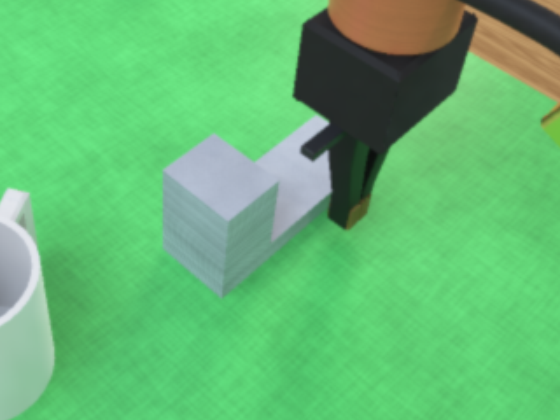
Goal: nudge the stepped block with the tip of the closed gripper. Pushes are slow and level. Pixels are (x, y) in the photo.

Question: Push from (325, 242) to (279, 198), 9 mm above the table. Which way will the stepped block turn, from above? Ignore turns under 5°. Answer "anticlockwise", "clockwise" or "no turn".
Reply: anticlockwise
